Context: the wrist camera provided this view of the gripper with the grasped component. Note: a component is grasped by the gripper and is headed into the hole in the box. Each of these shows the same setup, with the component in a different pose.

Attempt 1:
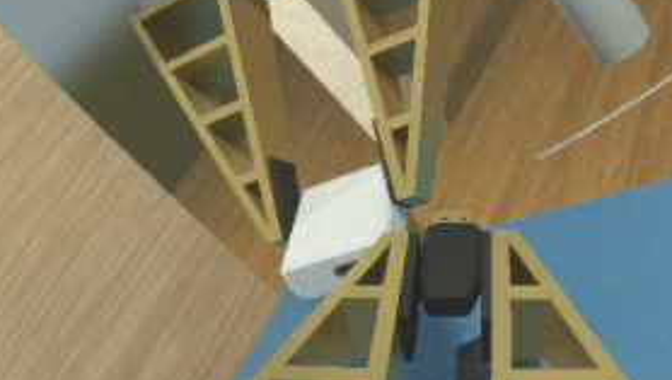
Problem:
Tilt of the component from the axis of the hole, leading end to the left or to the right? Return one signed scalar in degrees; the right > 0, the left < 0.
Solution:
2

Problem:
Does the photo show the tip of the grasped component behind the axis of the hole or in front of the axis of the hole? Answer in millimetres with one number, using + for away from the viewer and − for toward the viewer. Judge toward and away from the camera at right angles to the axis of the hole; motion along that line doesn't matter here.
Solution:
-27

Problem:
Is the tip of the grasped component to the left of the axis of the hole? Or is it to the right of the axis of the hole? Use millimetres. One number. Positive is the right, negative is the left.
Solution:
21

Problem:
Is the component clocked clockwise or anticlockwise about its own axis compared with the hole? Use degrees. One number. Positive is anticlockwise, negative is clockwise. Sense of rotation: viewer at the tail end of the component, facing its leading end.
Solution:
-21

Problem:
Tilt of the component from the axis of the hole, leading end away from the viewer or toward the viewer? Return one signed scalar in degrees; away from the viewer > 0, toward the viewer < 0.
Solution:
7

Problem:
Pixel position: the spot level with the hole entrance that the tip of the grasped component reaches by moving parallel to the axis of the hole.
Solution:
(455, 186)

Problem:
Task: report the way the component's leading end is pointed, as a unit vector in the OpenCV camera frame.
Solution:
[0.13, -0.56, 0.82]

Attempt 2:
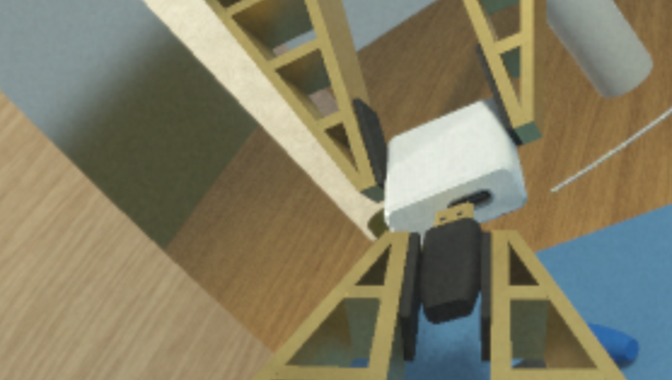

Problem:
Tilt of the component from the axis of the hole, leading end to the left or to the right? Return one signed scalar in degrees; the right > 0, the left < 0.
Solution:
4

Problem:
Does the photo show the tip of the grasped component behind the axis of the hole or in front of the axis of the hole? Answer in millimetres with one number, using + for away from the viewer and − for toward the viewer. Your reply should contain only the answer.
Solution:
1

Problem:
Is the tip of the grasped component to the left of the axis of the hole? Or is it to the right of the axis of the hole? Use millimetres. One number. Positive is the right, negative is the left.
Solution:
-3

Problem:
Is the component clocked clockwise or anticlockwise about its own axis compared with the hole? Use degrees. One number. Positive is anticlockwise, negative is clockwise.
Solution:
-1

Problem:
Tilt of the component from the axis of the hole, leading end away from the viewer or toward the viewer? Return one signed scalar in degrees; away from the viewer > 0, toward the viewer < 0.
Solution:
-3

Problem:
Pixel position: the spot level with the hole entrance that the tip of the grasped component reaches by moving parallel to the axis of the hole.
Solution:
(454, 206)

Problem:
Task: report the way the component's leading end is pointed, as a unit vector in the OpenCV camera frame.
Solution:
[0.12, -0.62, 0.78]

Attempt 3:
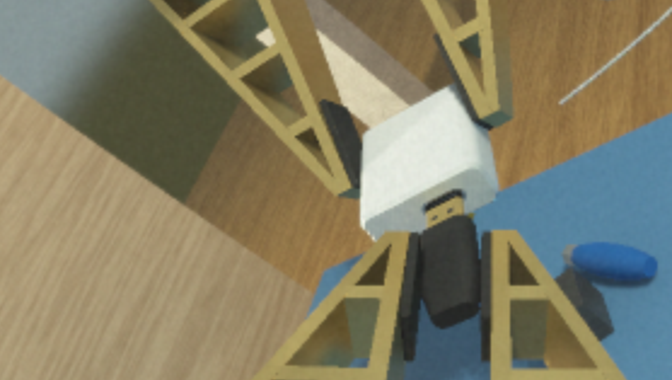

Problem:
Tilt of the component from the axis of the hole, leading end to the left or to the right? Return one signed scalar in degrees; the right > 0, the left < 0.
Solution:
0

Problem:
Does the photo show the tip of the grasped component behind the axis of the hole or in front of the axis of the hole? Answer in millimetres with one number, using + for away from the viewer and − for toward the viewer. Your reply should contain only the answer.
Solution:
0

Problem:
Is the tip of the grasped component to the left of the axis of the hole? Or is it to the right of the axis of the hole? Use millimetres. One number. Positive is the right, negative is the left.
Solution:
0

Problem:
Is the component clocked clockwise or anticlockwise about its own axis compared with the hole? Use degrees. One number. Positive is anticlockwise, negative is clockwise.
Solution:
0

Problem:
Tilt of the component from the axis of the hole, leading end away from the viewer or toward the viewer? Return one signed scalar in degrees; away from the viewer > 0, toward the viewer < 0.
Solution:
0

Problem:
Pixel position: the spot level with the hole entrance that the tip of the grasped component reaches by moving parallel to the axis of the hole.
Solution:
(444, 201)

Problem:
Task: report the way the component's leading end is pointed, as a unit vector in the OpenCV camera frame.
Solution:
[0.01, -0.67, 0.74]

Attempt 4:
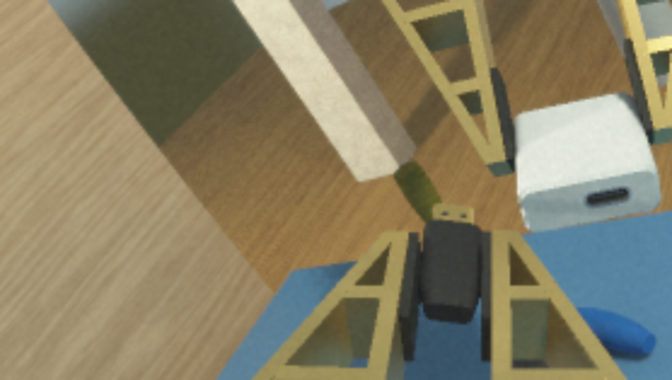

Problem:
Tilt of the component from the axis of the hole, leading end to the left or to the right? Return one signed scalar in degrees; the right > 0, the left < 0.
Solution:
0

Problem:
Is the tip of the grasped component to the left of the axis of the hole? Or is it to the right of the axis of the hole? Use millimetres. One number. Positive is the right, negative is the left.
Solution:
-31

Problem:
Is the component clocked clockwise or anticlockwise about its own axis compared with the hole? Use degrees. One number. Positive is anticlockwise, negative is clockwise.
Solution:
-24

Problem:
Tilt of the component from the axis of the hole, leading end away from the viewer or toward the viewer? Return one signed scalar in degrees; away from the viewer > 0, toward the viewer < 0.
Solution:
-2

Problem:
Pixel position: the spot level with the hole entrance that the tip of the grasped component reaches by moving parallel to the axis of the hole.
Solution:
(454, 203)

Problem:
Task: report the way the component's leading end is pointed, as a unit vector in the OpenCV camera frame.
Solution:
[0.11, -0.65, 0.76]
